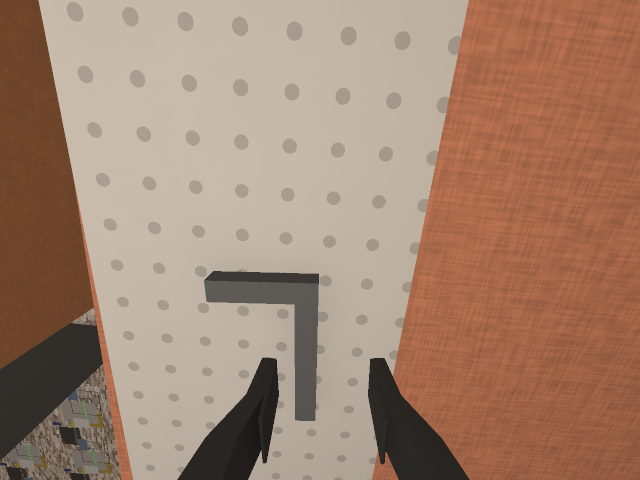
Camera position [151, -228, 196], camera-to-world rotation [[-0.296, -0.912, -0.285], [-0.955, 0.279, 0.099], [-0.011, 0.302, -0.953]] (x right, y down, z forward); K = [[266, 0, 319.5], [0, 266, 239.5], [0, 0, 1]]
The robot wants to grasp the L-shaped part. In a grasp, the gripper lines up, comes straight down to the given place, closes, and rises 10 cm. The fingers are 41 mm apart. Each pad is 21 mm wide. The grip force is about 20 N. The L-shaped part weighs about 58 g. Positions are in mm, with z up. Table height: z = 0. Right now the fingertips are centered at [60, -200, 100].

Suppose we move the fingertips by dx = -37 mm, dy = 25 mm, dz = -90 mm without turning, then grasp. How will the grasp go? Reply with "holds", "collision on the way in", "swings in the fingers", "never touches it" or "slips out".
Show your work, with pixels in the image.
Open fingertips: [282, 331] and [332, 331]
Their height above the table: 10 mm
Way in: clear.
The fingers overlap it by 7 mm from their tips.
Width at the pads: 18 mm
Once gripped, the pads press on it head-on.
Weight: about 58 g
Center of mass: [289, 331], 14 mm horizontally from the middle of where it's gripped
The pads can hold that.
Answer: holds
